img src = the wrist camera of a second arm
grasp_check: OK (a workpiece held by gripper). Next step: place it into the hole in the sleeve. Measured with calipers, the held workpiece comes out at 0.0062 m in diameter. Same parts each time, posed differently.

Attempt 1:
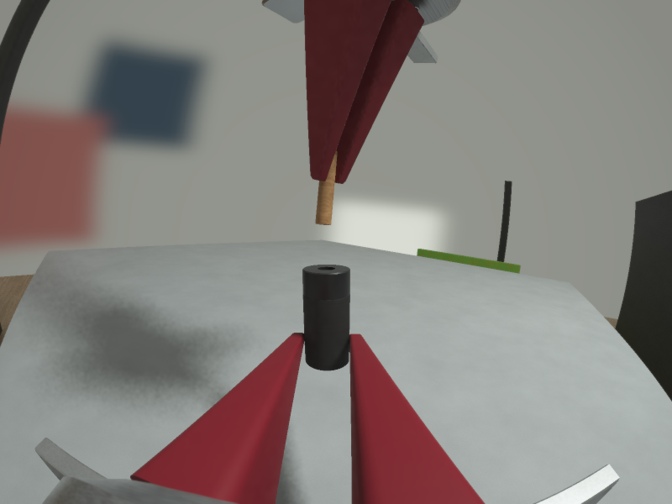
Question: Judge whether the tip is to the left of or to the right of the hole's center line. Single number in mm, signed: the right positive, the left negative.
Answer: -1

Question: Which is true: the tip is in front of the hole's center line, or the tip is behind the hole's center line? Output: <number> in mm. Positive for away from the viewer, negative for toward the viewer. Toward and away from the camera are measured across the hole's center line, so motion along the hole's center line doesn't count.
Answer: 0

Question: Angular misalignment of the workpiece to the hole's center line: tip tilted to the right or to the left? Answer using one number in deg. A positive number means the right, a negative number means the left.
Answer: -5

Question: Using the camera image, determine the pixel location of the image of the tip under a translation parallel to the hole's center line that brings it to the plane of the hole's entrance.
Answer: [323, 268]

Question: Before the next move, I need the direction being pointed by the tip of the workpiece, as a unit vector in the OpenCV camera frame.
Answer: [-0.08, 1.00, 0.01]

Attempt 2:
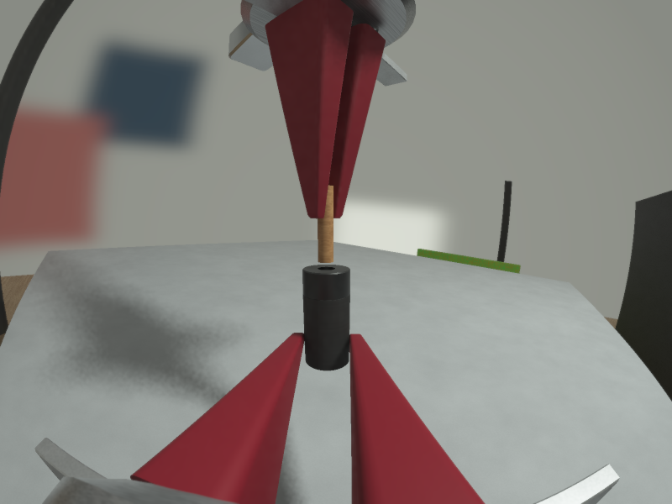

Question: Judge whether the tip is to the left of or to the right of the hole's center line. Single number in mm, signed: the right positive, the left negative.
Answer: 0

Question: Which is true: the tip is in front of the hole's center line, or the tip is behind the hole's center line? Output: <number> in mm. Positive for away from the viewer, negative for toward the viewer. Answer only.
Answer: 0

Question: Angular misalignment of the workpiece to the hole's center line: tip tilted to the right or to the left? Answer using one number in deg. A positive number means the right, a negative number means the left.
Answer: 0

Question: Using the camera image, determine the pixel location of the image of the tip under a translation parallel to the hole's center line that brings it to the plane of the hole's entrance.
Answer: [325, 268]

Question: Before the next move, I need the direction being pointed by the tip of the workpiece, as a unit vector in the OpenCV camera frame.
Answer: [0.00, 0.99, 0.12]
